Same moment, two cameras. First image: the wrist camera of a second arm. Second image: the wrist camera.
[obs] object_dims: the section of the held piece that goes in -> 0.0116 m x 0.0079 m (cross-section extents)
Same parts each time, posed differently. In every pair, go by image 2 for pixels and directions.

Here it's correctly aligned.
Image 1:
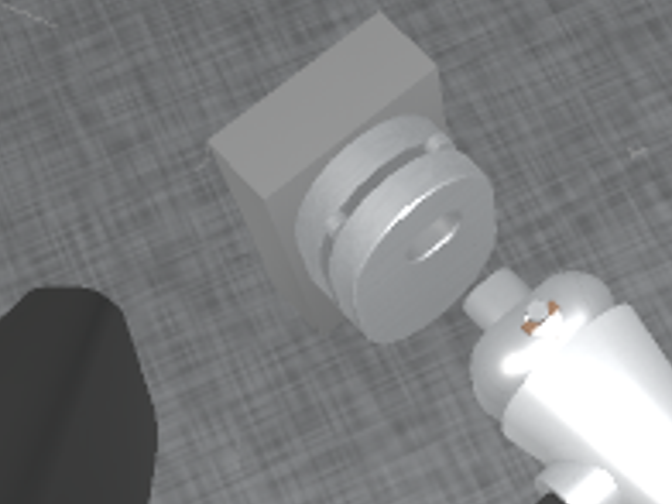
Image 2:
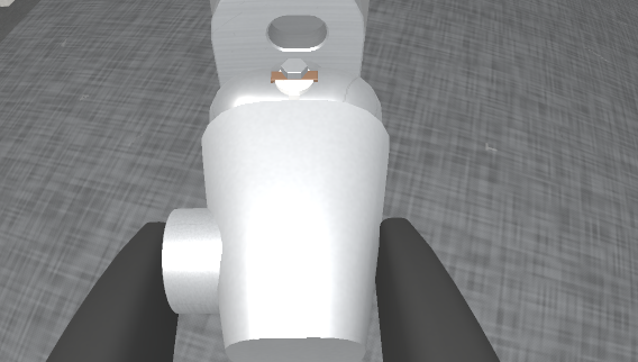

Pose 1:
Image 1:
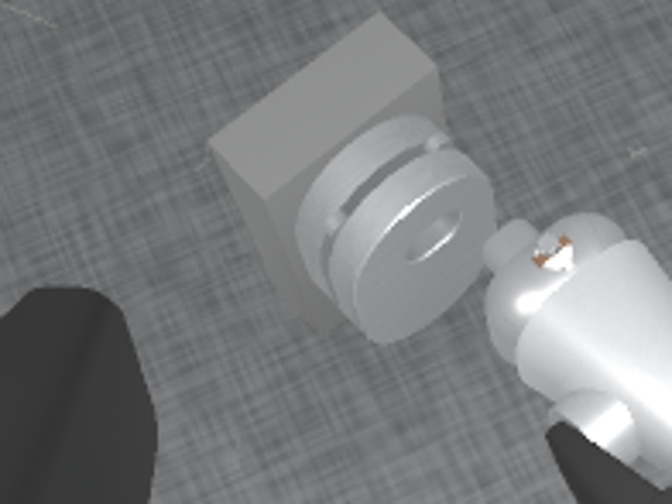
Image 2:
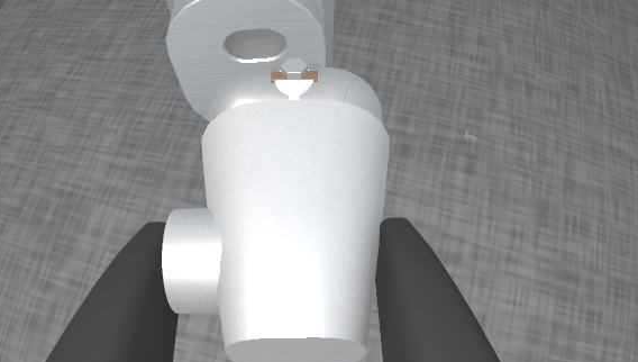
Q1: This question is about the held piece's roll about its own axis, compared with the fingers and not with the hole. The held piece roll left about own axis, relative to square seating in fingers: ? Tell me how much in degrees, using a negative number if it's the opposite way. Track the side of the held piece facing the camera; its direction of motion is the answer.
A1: 0
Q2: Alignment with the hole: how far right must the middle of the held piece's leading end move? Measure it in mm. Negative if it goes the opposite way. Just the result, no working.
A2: -9
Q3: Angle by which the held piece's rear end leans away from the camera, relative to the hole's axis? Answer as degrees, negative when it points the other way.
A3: -8
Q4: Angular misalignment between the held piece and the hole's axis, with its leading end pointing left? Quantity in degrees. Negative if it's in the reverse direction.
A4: -1
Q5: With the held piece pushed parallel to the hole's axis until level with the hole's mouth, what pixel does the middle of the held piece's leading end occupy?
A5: x=296, y=42
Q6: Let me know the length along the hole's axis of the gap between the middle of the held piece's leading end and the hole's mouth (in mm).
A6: 9 mm

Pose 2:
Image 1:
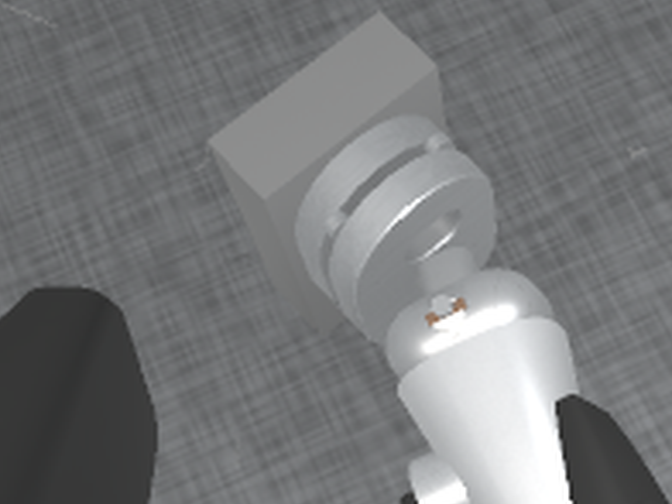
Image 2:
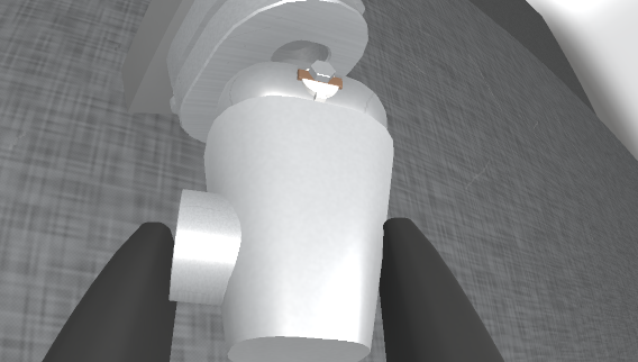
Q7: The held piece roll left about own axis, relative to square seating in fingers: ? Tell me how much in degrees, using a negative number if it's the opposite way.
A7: -17
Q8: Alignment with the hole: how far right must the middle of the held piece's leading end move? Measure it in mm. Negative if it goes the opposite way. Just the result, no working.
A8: 2
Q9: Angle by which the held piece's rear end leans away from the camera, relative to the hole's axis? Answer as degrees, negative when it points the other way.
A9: -16
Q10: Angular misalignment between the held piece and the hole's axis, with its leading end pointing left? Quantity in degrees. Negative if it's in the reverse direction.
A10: -14
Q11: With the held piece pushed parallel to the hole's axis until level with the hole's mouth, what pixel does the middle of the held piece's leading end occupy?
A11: x=291, y=58
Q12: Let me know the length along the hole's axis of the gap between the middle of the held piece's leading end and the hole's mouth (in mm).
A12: 5 mm

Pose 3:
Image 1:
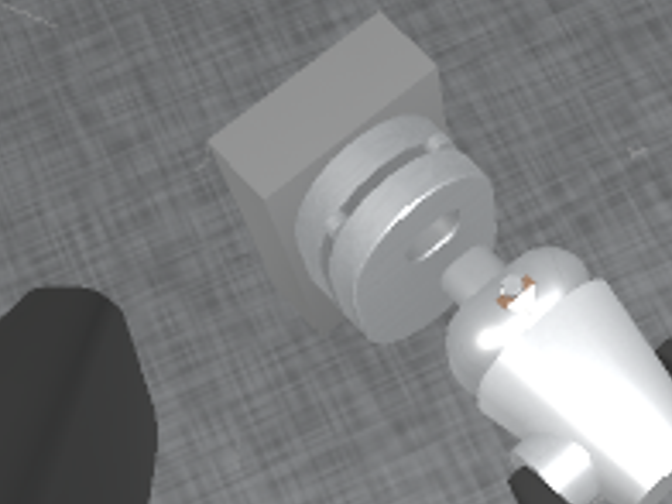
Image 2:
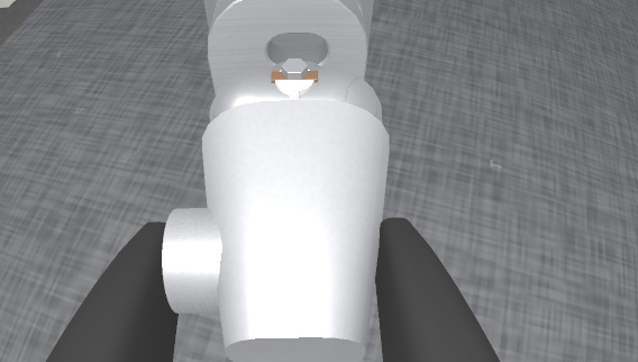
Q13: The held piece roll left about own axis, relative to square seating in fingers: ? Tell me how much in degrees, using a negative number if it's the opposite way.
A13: 0
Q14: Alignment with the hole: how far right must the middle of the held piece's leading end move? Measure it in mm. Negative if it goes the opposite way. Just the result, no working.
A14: 0
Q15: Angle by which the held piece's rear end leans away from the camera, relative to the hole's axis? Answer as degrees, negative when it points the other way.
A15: 0
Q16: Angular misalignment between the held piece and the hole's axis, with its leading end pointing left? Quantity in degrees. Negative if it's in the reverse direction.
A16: 0
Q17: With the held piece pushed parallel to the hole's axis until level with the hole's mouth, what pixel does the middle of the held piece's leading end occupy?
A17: x=297, y=51
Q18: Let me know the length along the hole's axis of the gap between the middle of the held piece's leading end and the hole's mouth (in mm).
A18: 8 mm

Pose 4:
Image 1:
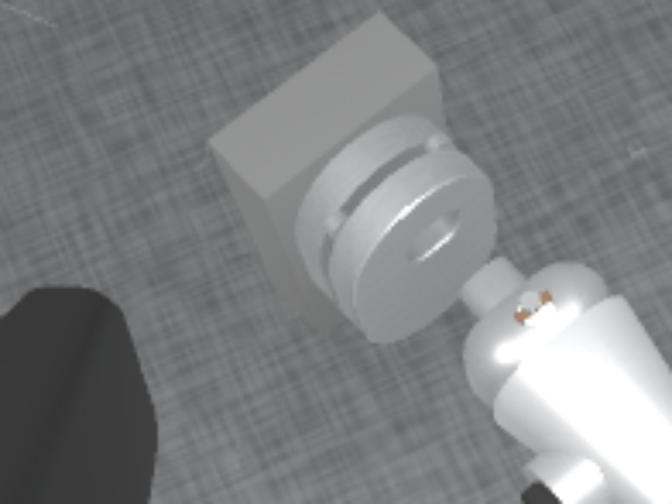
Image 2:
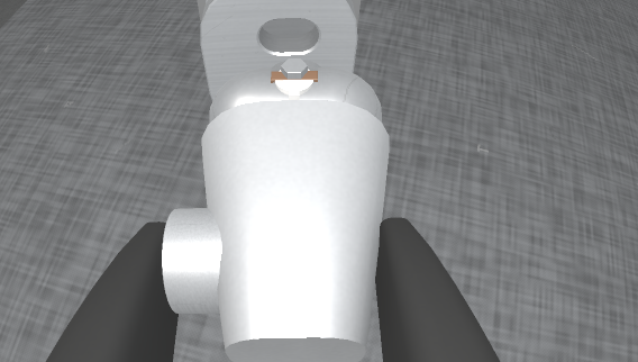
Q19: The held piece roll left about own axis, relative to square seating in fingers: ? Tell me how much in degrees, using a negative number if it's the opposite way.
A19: 0
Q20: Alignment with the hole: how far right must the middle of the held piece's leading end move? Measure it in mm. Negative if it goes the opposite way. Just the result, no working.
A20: -1
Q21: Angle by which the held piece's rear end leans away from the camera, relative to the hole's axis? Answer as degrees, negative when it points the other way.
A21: 0
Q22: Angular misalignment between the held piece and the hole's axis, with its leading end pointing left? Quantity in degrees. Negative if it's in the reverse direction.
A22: -2
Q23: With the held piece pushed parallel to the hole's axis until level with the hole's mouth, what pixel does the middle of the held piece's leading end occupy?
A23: x=295, y=40
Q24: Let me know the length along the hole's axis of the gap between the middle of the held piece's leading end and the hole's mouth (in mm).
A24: 12 mm
